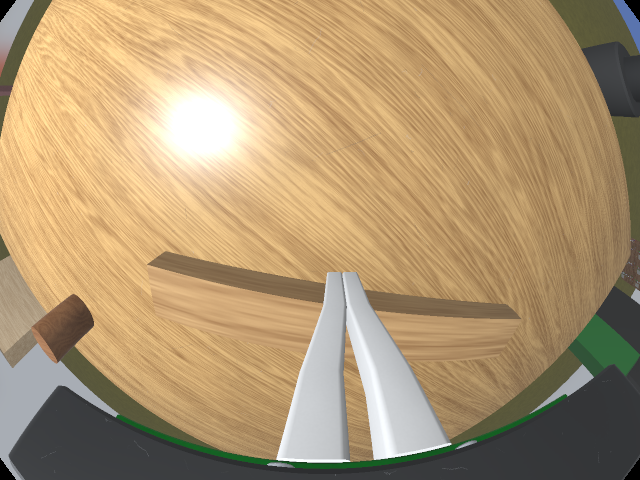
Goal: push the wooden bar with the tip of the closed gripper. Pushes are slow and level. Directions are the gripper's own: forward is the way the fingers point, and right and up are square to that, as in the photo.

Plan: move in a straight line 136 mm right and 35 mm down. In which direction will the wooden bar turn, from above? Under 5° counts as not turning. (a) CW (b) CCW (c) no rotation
c
